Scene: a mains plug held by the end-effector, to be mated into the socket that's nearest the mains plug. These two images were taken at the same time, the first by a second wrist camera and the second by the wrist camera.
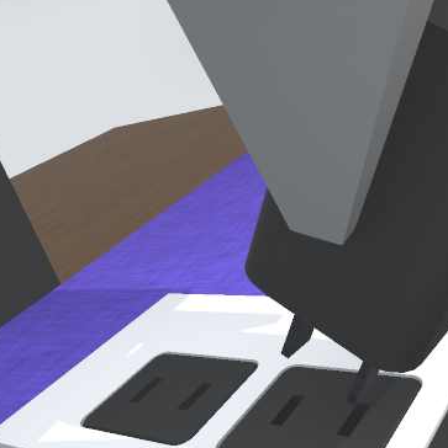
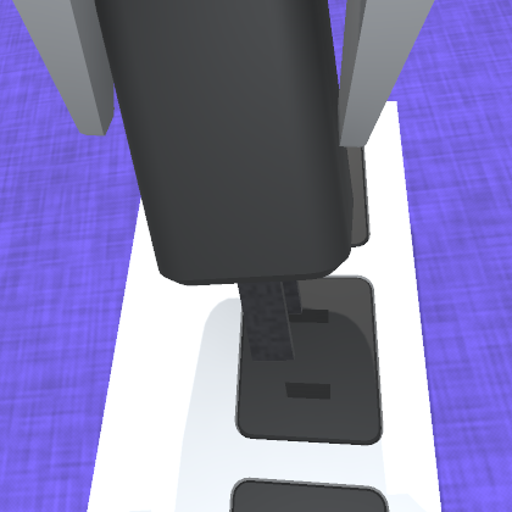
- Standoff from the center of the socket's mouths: 5 mm
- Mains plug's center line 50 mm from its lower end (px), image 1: (441, 86)
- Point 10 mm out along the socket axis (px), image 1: (300, 362)
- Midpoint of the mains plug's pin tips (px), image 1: (326, 370)
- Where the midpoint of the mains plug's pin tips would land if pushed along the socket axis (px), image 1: (336, 397)
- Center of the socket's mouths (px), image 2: (307, 352)
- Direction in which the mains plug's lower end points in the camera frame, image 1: [-0.30, 0.82, 0.49]
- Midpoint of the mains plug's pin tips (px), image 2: (279, 335)

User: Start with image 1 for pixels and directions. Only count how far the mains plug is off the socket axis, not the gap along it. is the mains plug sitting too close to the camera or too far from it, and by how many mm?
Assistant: too far from the camera, 3 mm

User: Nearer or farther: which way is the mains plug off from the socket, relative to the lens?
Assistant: Farther
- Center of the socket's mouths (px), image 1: (319, 414)

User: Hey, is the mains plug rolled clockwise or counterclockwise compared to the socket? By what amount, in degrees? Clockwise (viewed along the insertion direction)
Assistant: Clockwise, 2.1°

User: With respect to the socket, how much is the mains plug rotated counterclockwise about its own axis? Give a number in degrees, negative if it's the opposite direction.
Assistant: -2.1
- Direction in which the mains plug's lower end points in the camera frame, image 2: [0.19, 0.93, 0.31]

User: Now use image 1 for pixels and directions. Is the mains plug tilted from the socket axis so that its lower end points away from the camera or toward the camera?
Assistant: Away

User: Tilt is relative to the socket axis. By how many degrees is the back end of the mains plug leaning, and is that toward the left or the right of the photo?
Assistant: 28.9°, toward the right.
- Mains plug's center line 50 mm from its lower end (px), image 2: (223, 23)
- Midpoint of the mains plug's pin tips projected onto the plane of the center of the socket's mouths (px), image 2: (281, 347)
